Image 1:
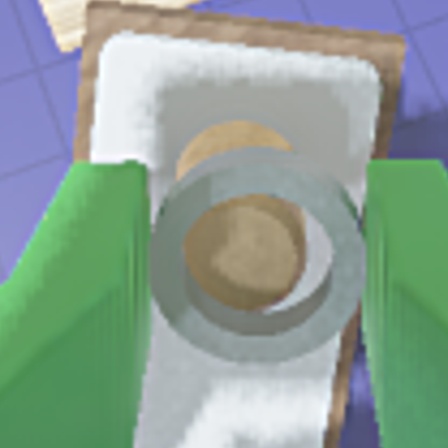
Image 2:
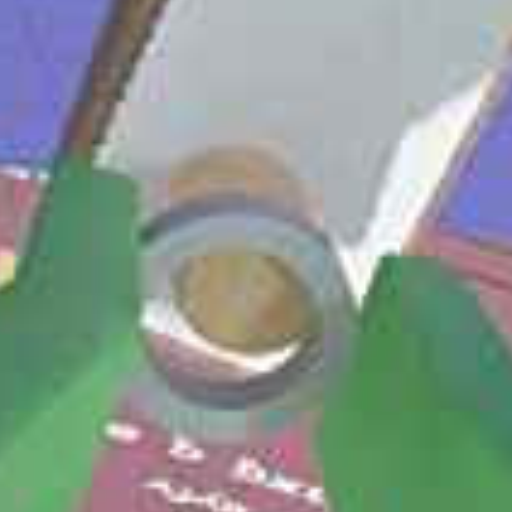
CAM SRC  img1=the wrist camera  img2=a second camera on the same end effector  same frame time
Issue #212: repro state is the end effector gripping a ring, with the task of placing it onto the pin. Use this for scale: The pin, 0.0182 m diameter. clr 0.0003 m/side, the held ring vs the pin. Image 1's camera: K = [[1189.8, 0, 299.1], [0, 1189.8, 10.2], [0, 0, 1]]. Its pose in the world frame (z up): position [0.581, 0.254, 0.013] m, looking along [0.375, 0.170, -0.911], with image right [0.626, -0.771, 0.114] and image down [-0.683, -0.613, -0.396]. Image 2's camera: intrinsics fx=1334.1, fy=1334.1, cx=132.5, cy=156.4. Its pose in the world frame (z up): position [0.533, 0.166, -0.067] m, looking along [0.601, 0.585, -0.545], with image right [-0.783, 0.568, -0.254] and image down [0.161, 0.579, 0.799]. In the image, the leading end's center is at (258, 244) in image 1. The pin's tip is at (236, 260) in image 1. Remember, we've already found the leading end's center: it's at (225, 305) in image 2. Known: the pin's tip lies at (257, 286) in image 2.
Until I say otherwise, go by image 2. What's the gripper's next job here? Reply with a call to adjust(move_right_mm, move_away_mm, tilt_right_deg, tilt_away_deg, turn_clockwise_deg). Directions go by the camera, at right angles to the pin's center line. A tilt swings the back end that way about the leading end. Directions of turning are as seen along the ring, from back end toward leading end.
adjust(3.8, -0.8, 0, -4, 0)
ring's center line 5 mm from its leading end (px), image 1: (257, 263)
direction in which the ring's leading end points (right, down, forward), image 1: [0.00, -0.25, 0.97]
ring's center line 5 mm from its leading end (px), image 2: (230, 327)
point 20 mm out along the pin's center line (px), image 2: (281, 369)
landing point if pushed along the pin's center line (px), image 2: (225, 302)
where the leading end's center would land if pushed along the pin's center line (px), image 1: (258, 241)
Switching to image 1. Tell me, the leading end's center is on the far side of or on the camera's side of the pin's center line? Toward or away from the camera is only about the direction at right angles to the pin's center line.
camera's side
